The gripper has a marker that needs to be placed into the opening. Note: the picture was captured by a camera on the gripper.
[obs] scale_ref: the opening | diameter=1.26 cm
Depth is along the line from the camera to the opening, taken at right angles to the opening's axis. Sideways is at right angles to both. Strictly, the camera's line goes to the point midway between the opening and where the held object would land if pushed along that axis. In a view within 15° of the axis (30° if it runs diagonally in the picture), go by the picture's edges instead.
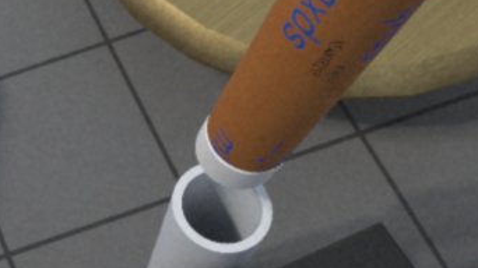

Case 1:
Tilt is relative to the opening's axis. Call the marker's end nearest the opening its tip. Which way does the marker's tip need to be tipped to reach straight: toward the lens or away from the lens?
Toward the lens, by 3.2°.
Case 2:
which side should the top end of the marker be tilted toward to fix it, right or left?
left
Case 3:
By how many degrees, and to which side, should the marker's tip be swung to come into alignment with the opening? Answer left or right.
4.4 degrees, right
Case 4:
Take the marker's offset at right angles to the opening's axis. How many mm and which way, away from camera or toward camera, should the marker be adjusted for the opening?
3.5 mm toward the camera.
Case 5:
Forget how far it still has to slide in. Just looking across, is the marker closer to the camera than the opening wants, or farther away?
farther away
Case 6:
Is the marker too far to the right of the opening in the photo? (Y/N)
N
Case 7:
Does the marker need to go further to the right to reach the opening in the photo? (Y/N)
Y
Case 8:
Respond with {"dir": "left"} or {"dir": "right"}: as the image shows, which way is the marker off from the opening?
{"dir": "left"}
